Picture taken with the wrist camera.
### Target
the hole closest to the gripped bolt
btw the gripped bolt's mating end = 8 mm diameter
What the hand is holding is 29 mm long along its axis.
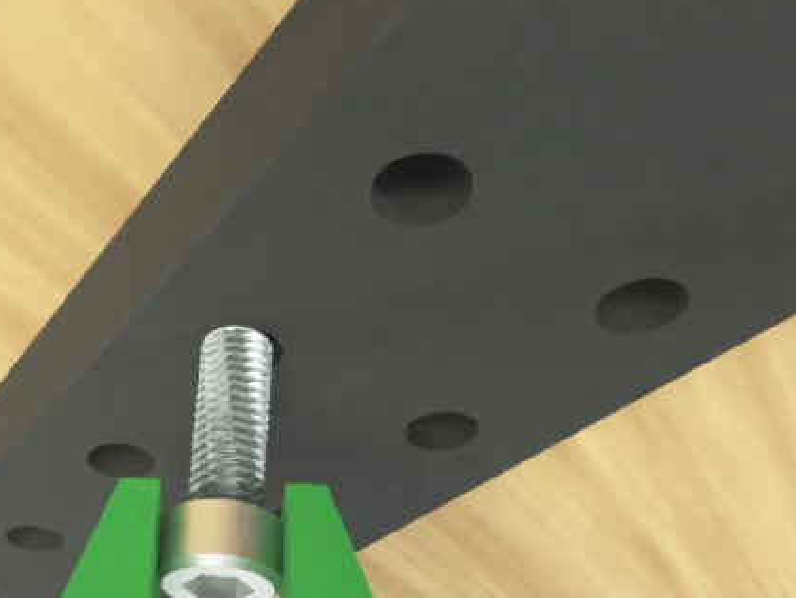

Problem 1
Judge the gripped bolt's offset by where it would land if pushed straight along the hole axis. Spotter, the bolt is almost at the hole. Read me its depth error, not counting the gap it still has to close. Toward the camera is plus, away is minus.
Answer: +2 mm
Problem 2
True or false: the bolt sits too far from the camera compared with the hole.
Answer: False
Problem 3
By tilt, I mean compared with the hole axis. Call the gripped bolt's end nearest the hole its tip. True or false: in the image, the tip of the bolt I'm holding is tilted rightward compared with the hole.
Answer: True
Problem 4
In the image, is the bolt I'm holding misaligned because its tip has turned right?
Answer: Yes
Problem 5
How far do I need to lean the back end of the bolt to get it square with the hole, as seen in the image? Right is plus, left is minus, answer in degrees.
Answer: 2.5°
